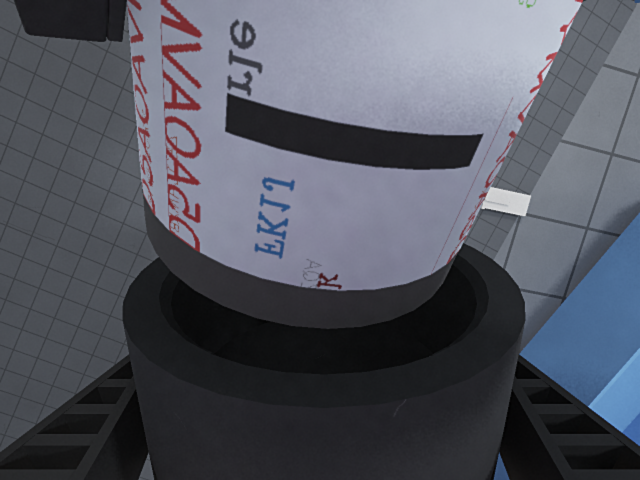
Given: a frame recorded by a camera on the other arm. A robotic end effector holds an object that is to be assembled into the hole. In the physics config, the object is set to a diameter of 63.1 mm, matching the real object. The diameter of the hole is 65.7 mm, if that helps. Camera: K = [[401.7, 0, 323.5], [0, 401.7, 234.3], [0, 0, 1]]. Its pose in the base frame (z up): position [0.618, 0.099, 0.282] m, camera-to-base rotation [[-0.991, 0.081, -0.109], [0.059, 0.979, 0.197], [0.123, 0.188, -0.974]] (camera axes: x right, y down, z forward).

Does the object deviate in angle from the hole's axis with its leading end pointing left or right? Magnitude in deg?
Left, 10.4 degrees
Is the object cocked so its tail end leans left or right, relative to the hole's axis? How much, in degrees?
Right, 10.4 degrees
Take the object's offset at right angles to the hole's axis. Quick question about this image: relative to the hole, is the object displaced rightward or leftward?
It's displaced leftward.
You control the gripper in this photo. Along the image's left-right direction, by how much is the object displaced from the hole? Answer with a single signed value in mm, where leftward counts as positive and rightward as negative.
+4 mm
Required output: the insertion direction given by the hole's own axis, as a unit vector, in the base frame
[0.04, 0.99, -0.16]
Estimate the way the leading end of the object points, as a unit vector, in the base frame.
[0.19, 0.88, -0.44]
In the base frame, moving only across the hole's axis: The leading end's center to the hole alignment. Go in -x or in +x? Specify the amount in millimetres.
-x, 4 mm
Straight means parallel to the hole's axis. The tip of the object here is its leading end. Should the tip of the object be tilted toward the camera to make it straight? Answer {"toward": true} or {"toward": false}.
{"toward": true}
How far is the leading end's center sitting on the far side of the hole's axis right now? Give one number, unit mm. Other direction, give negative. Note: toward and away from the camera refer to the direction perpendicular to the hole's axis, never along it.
1
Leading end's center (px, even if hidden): (303, 220)
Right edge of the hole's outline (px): (467, 269)
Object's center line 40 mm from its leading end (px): (343, 16)
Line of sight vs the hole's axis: 64.7 degrees
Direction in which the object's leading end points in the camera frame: [-0.19, 0.80, 0.58]
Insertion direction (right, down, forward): [0.00, 0.94, 0.34]
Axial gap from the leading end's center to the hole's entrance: 12 mm
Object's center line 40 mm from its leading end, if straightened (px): (300, 12)
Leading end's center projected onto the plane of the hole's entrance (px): (304, 270)
